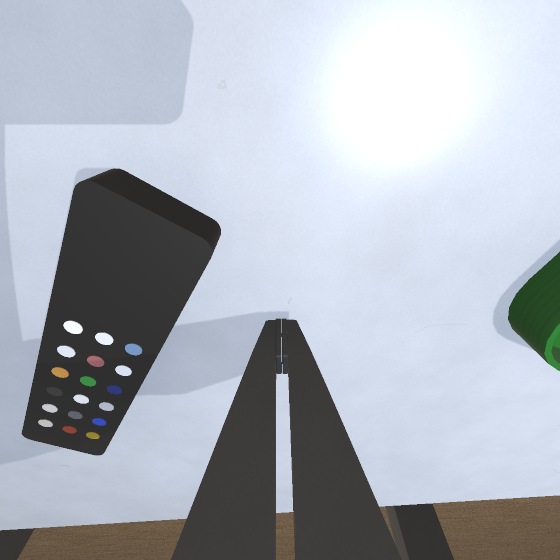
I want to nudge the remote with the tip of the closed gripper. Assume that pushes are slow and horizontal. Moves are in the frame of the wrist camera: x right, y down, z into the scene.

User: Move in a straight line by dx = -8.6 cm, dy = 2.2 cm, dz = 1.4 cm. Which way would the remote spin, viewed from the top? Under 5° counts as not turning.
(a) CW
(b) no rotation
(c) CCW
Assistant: a
